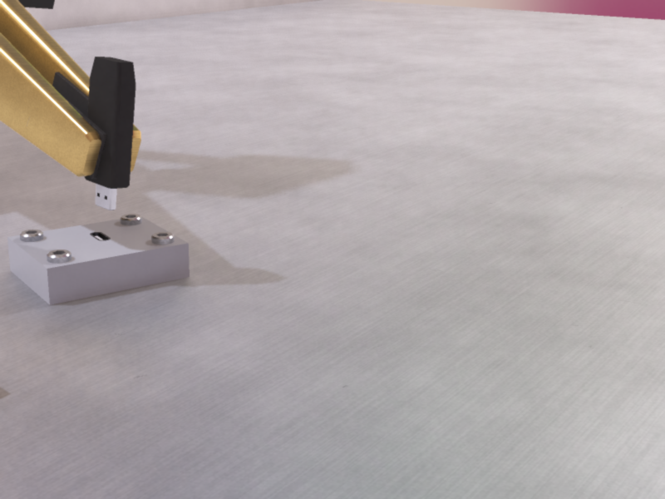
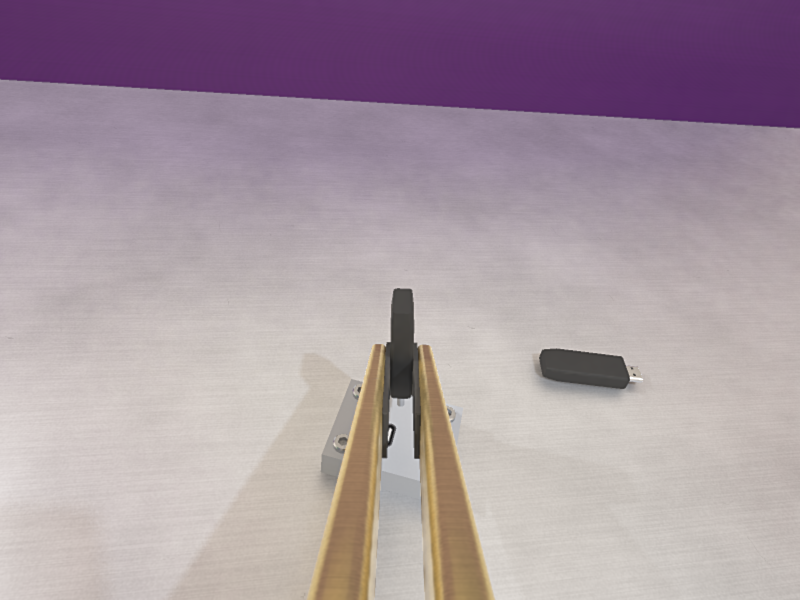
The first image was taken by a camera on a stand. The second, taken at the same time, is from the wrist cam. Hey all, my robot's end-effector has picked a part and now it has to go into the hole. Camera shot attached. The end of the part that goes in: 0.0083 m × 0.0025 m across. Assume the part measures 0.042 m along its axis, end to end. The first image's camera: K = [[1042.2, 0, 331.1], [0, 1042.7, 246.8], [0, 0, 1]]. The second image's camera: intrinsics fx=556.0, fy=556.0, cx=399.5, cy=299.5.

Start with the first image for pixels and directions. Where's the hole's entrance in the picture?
(100,236)
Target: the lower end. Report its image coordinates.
(105,207)
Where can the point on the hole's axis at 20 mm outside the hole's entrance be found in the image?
(96,170)
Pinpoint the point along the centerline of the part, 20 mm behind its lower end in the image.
(109,138)
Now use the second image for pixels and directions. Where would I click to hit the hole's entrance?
(388,435)
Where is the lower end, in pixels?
(400,397)
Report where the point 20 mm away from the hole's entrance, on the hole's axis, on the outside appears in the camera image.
(395,397)
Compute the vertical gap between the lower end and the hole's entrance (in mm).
11
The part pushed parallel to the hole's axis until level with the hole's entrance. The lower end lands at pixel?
(396,417)
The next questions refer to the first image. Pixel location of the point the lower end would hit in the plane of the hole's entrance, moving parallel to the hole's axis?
(107,243)
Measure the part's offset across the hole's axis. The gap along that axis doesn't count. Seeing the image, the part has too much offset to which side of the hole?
The right
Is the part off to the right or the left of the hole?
It's off to the right.
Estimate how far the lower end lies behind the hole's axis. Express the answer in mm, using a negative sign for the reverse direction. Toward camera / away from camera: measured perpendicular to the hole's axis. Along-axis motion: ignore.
-8
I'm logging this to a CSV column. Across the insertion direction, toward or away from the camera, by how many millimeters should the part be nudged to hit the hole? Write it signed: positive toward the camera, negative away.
-8
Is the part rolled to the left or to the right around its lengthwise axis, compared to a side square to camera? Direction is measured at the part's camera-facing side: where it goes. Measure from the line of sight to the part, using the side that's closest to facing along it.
Right
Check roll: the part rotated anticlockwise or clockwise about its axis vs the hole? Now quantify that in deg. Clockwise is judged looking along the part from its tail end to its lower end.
12.0° anticlockwise
